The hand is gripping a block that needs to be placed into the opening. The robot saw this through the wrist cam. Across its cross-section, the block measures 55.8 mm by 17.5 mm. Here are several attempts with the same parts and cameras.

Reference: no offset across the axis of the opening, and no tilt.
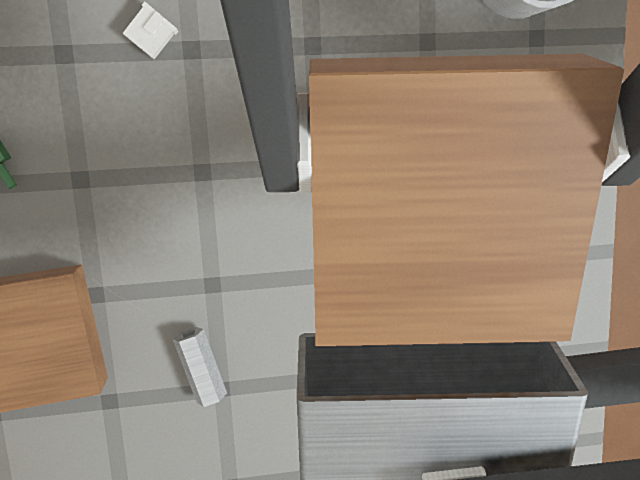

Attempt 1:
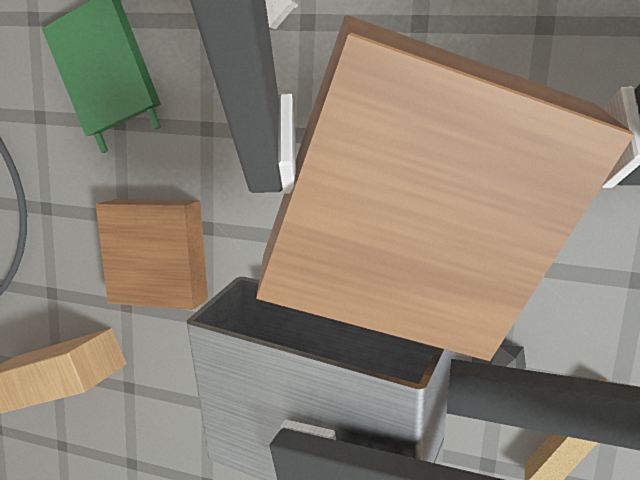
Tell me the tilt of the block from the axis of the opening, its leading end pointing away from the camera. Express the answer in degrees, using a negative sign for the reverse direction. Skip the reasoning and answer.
3
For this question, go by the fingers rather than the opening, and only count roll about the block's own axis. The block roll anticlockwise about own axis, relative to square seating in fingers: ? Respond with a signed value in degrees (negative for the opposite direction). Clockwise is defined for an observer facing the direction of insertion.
-1
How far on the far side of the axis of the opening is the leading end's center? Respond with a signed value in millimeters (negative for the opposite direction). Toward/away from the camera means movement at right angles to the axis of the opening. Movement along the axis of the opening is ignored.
-8.2
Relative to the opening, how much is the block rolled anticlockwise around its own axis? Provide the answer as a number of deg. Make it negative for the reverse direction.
26
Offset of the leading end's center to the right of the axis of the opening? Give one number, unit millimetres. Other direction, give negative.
13.9
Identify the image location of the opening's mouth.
(317, 324)
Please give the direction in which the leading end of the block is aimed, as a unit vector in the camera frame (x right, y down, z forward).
[-0.32, 0.82, 0.48]
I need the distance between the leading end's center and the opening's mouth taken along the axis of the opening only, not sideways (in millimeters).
10.2 mm

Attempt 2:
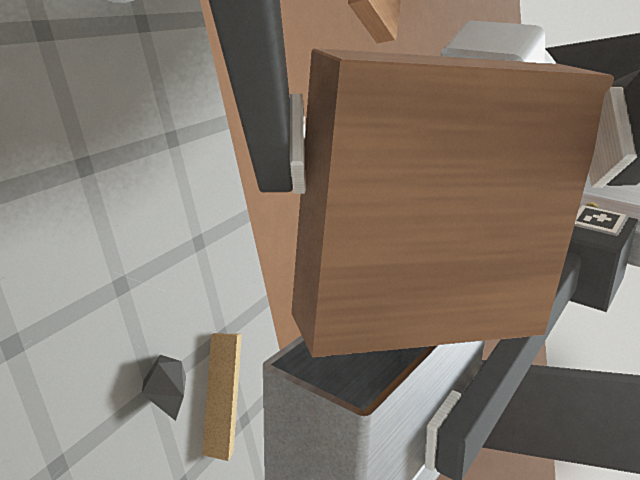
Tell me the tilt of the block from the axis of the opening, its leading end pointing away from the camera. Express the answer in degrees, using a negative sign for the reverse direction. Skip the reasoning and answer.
-2
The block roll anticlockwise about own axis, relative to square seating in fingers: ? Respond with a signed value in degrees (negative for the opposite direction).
16
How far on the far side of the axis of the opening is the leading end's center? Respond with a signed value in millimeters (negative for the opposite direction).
-3.6
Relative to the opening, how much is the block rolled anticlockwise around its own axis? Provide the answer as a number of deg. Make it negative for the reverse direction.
-37
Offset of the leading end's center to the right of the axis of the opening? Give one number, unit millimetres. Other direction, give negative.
6.2
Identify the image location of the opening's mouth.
(391, 321)
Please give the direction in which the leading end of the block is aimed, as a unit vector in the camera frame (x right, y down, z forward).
[-0.09, 0.92, 0.39]
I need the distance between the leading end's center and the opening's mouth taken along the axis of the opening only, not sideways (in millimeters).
2.0 mm
